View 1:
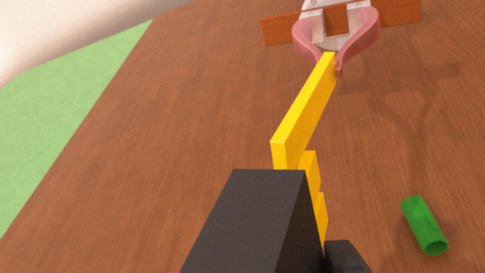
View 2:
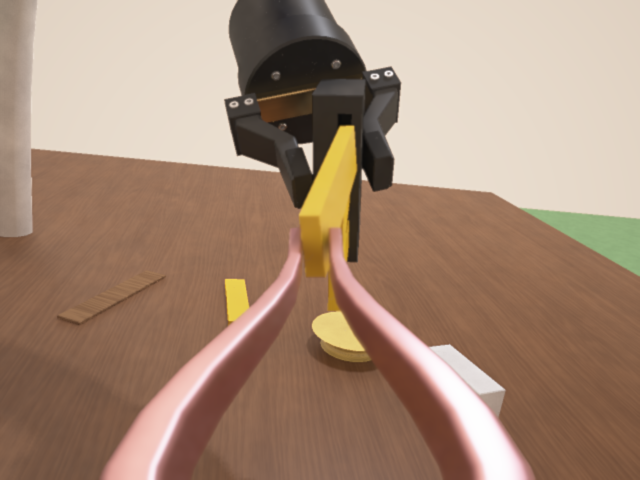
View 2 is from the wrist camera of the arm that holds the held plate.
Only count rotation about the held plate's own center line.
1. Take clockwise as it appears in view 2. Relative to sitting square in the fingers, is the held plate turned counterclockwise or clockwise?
counterclockwise
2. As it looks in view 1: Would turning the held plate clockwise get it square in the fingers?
no
